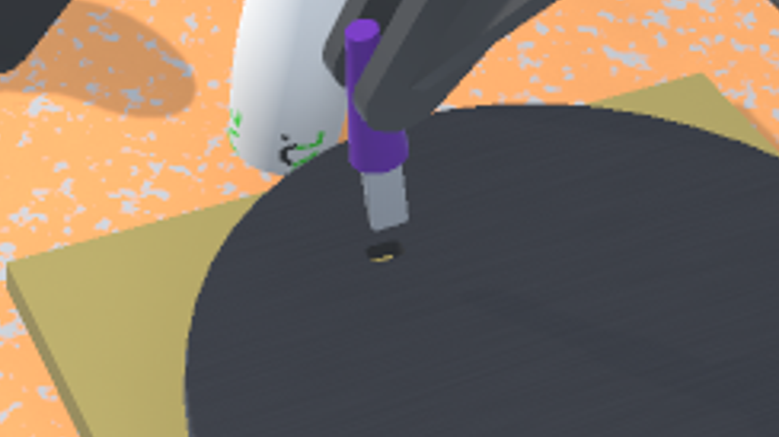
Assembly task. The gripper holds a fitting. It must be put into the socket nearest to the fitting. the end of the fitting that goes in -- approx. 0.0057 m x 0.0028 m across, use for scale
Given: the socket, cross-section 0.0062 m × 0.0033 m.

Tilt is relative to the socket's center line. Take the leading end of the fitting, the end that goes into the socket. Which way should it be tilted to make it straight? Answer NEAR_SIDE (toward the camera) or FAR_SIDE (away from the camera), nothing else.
NEAR_SIDE

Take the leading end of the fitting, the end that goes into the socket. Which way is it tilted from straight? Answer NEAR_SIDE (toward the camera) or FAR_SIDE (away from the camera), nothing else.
FAR_SIDE

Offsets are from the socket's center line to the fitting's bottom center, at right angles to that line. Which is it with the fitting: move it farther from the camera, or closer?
Move it farther from the camera, 4 mm.

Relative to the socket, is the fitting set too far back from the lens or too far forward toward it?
Too far forward toward the lens, 4 mm.

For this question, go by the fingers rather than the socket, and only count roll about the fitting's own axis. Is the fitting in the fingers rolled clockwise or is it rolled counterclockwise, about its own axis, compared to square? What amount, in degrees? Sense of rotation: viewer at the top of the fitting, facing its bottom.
Can't tell exactly from this view: somewhere between 22 degrees clockwise and 7 degrees counterclockwise. A closer look or another angle would help.

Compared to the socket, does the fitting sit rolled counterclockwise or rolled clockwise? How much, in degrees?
Can't tell exactly from this view: somewhere between 22 degrees clockwise and 8 degrees counterclockwise. I'd look again from closer, or from another side.

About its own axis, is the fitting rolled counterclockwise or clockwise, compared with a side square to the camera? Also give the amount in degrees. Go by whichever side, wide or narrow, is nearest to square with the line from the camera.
Unclear from this view: probably between 8 degrees clockwise and 21 degrees counterclockwise. A closer look or another angle would help.

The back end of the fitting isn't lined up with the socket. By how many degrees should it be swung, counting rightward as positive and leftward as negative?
+12°

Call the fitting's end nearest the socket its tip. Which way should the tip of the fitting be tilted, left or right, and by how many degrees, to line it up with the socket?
Left, 12 degrees

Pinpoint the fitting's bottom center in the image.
(388, 219)

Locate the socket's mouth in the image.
(385, 251)

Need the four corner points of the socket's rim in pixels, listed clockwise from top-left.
(362, 248), (397, 238), (407, 253), (372, 263)

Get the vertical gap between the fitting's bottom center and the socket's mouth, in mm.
11

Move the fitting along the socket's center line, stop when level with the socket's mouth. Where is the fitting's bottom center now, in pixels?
(376, 268)
